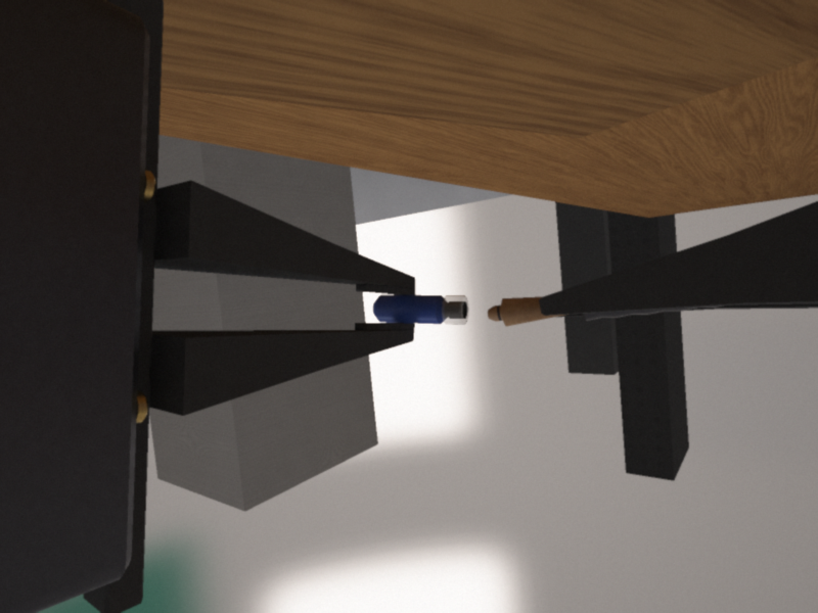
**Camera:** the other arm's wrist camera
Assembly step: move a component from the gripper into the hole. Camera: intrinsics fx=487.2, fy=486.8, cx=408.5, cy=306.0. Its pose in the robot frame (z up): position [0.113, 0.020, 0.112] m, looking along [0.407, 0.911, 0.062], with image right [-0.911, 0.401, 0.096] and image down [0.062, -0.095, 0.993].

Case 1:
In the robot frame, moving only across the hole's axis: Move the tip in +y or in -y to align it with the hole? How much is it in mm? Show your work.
Move down in the image ≈ -1.0 mm, along [0.08, -0.11, 0.99]
Move away from the camera ≈ 0.9 mm, along [0.01, 0.99, 0.11]
y: -1.0 × -0.11 + 0.9 × 0.99 = 1.0 mm
=> +y, 1.0 mm

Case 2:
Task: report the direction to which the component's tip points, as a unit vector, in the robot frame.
[1.00, 0.01, 0.06]

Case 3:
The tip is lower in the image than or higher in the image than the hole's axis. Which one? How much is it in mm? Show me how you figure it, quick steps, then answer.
Tip at x=488, y=314, hole at x=465, y=310
Gap along the axis ≈ 7.2 mm
Pushed straight in, it lands at x=464, y=313
Its miss has a component of 3.6 px down in the image
Scale that way ≈ 3.47 px/mm
Offset = 3.6 / 3.47 = 1.0 mm
=> Lower, 1.0 mm

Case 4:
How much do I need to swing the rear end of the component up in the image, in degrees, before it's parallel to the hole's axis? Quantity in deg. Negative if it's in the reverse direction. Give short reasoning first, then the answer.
Tip at x=488, y=314
10 mm back along its center line: x=524, y=310
If it were straight, that would be at x=524, y=315
The difference has a component of 5.0 px up in the image
At about 3.66 px/mm, that's 5.0 / 3.66 = 1.4 mm
Its rear end leans asin(1.4 / 10) = 8° that way, so its tip points down in the image
=> -8
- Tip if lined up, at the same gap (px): x=489, y=310
